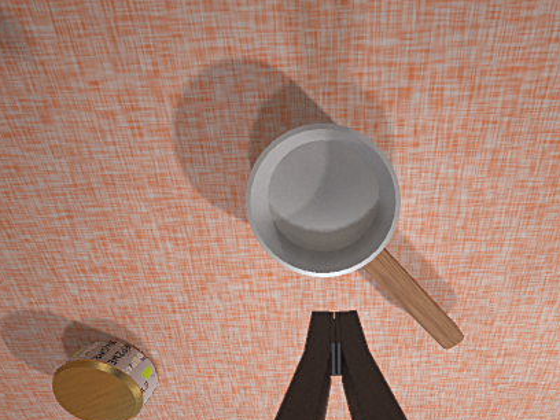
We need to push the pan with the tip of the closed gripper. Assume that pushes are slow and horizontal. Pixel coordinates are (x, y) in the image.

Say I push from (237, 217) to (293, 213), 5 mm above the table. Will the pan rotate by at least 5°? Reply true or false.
false
